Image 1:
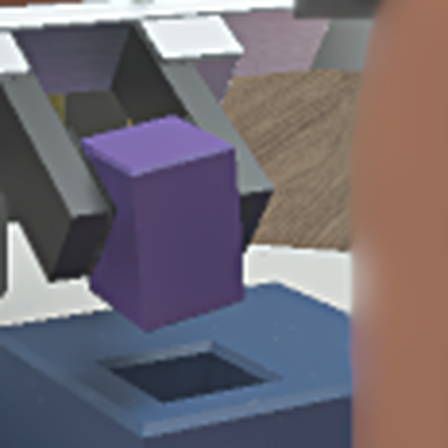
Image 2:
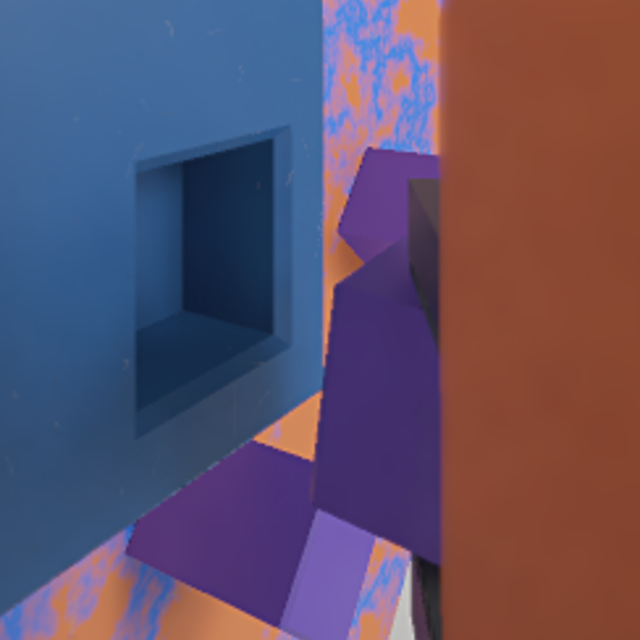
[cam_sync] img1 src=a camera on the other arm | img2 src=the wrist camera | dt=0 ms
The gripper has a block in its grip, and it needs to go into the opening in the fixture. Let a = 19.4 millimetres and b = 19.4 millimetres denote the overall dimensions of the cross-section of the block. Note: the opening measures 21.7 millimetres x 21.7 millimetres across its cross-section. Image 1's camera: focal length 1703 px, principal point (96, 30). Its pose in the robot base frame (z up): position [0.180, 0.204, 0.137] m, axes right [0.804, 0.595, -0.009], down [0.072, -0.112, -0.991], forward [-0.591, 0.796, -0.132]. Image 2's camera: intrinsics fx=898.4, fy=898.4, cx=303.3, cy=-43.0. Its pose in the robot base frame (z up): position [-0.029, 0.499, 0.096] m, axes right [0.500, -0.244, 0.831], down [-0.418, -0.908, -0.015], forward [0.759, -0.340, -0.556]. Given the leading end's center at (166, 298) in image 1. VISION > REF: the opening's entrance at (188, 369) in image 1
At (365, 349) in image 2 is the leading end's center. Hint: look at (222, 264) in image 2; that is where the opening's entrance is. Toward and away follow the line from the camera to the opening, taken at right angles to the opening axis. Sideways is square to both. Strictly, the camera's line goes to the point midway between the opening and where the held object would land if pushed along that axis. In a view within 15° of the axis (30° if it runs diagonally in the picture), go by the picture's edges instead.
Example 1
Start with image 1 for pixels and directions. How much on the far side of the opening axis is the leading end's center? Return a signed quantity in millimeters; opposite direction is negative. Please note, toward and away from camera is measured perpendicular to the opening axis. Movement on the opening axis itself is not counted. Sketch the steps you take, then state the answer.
Image 1: leading end at (166, 298), opening at (188, 369)
Image 2: leading end at (365, 349), opening at (222, 264)
Let g be the gap along the axis, d the offset away from image 1's camera, and s the offset to the right in image 1
s ≈ -3.8 mm
In image 1 it looks 11.9 mm out along the axis: 0.95 g + 0.33 d = 11.9
In image 2 it looks 14.9 mm out along the axis: 0.8 g - 0.59 d + 0.09 s = 14.9
Solving: g = 14.6 mm, d = -6.0 mm
Answer: -6.0

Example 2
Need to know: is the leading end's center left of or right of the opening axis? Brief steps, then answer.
Leading end at (166, 298), opening at (188, 369)
Gap along the axis ≈ 14.6 mm
Pushed straight in, it lands at (166, 381)
Its miss has a component of 22.1 px left
Scale that way ≈ 5.81 px/mm
Offset = 22.1 / 5.81 = 3.8 mm
Answer: left

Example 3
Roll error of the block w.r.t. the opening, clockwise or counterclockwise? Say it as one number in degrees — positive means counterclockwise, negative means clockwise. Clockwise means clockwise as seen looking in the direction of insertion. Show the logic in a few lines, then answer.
Across its leading end, its midline runs from (119, 313) to (211, 284)
Matched to the opening, that would run from (119, 313) to (211, 284)
So it's rolled about 0°
Answer: 0

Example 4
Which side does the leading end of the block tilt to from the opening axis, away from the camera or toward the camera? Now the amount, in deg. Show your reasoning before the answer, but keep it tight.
If it were straight, the block would be seen about 73° from end-on
It's seen about 65° from end-on
Its rear end leans 73 - 65 = 8° toward the camera, so its leading end points away from the camera
Answer: away, 8°

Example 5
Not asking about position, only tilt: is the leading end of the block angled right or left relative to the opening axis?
right

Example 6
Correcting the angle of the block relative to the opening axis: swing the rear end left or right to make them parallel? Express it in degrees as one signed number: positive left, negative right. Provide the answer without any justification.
-4
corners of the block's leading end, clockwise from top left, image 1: (94, 294), (184, 267), (239, 302), (146, 332)
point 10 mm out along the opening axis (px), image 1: (188, 314)
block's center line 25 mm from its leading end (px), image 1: (155, 162)
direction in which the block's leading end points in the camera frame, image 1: [0.08, 0.96, 0.28]
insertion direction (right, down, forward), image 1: [0.01, 0.99, 0.13]
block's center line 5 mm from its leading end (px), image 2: (414, 367)
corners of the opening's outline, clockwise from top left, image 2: (146, 174), (284, 139), (284, 337), (146, 417)
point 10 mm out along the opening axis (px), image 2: (305, 282)
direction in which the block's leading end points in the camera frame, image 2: [-0.88, -0.12, 0.47]
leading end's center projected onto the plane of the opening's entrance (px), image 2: (241, 317)

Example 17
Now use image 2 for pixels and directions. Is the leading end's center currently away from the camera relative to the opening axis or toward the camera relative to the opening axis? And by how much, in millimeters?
away, 5.4 mm

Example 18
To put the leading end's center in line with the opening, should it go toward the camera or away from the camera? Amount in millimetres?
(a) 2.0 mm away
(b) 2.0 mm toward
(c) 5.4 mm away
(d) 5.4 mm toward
d
